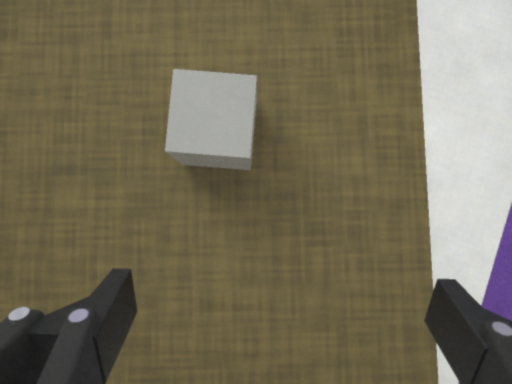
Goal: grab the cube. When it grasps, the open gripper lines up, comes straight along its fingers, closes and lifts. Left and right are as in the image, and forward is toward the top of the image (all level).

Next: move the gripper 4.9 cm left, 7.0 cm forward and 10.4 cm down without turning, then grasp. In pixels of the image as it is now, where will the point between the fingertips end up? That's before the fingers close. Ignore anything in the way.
(191, 149)

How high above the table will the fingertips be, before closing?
2.3 cm

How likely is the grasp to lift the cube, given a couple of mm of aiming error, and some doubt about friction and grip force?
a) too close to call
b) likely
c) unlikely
b

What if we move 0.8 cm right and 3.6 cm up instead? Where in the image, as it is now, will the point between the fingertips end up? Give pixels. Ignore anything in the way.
(328, 329)

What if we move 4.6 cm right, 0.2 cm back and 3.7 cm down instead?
(383, 283)

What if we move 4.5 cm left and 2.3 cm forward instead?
(147, 226)

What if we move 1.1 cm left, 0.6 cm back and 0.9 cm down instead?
(250, 306)

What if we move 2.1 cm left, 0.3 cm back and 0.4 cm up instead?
(216, 308)

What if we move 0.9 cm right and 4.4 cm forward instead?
(308, 163)

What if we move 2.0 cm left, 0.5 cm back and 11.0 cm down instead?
(236, 267)
